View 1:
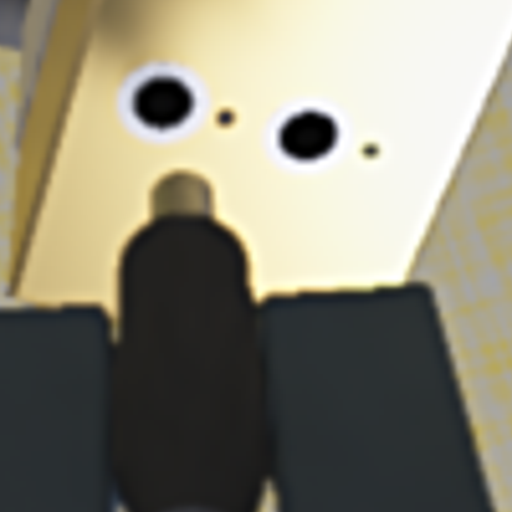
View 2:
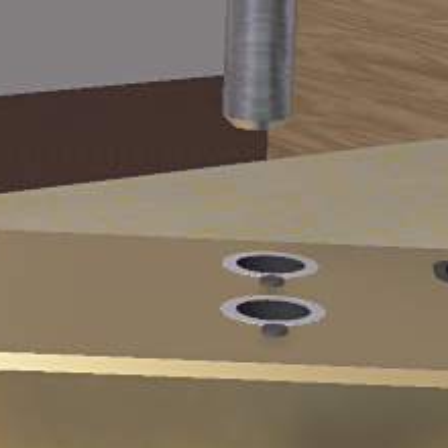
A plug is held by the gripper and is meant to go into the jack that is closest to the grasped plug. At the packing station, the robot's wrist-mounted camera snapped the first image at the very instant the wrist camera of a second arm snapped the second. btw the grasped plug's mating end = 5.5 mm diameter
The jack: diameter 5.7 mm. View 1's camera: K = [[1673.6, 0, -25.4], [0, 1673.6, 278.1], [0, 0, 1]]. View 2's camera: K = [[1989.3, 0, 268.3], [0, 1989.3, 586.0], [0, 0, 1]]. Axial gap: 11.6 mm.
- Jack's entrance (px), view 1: (163, 103)
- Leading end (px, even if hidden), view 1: (181, 192)
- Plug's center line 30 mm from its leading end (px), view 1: (189, 427)
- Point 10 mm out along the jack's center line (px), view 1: (166, 161)
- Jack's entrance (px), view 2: (270, 264)
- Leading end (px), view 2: (257, 125)
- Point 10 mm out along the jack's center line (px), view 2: (276, 142)
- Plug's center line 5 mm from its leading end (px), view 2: (259, 60)
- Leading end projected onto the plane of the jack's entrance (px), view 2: (251, 269)
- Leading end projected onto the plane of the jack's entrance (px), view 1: (176, 123)
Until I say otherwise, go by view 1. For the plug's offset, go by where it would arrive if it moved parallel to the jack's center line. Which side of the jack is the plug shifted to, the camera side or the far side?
The far side, 2.1 mm.
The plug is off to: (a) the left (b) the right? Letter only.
b
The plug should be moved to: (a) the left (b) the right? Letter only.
a
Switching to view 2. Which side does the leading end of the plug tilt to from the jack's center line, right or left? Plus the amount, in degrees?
Right, 1°
